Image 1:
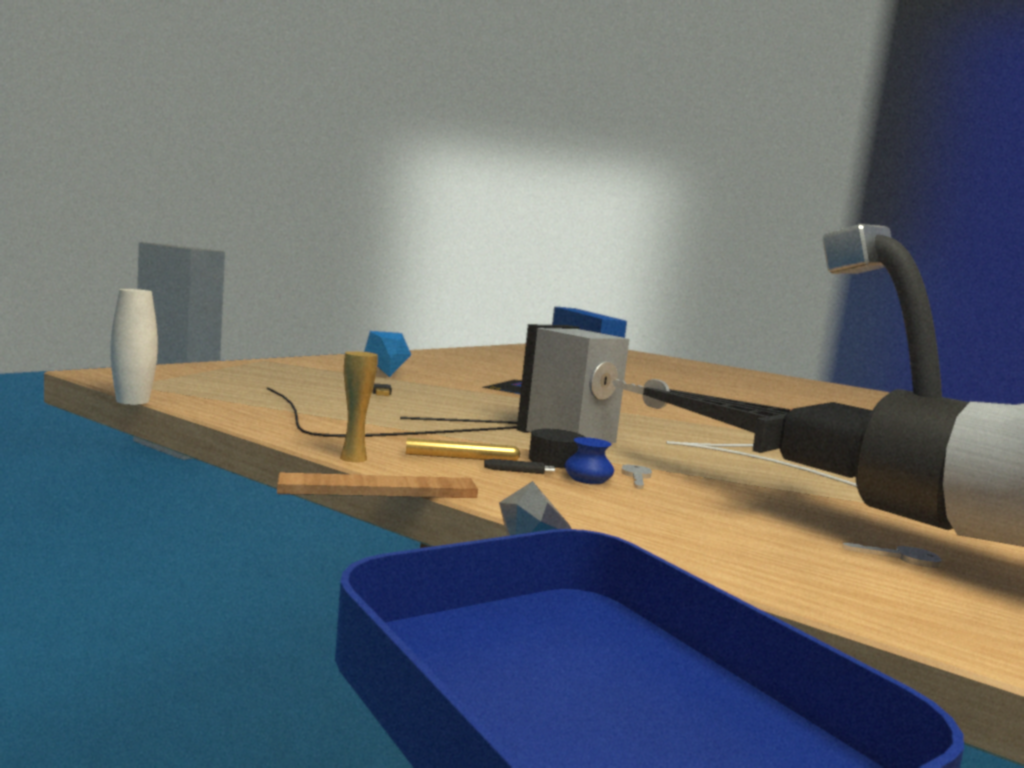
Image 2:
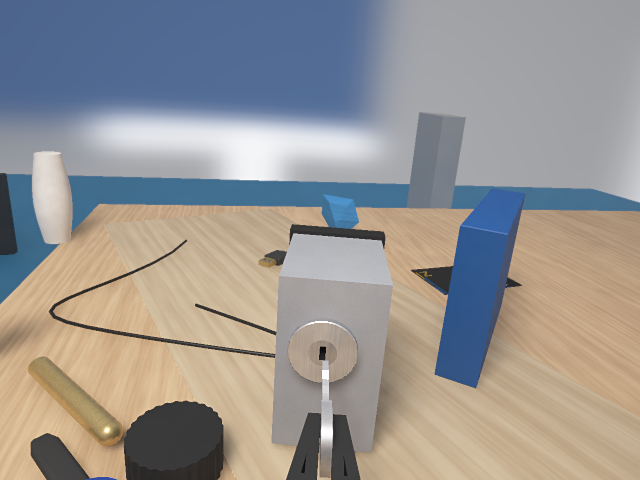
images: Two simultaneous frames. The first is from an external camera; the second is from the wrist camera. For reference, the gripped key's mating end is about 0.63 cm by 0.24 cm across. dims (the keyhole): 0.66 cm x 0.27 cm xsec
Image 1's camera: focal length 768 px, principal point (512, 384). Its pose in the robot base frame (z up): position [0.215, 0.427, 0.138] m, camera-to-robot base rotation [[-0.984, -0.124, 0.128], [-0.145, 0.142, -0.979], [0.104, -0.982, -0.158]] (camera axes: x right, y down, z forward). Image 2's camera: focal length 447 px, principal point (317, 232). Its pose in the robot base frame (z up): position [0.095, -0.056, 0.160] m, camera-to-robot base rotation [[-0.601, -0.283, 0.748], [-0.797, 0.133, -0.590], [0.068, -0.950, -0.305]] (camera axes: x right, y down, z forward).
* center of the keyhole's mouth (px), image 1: (605, 380)
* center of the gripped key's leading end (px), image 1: (613, 382)
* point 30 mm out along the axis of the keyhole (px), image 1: (635, 388)
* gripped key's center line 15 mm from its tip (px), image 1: (629, 386)
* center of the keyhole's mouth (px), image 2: (322, 353)
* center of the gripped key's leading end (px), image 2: (325, 362)
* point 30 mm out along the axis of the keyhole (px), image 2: (318, 400)
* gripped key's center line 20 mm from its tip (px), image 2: (325, 396)
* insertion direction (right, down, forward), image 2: [0.05, -0.30, 0.95]
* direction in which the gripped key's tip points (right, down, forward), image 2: [0.01, -0.34, 0.94]
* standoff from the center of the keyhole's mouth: 7 mm
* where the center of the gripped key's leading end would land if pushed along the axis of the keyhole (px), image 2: (325, 353)
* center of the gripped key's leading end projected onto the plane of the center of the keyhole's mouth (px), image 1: (606, 380)
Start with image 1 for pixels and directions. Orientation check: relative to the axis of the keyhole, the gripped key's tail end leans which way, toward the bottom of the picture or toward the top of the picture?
down
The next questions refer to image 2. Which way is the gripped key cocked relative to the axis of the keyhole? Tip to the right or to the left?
left
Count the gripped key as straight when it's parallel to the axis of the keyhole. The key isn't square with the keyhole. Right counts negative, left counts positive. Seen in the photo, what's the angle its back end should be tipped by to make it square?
2°
